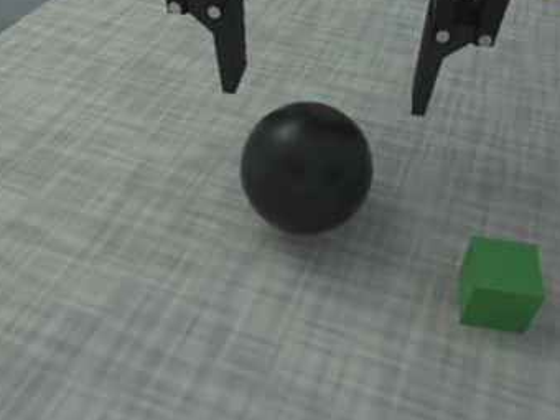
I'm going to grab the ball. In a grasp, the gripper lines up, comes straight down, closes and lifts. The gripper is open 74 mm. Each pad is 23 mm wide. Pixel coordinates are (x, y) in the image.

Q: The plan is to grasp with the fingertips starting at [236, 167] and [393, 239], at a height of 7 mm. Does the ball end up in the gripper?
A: Yes.
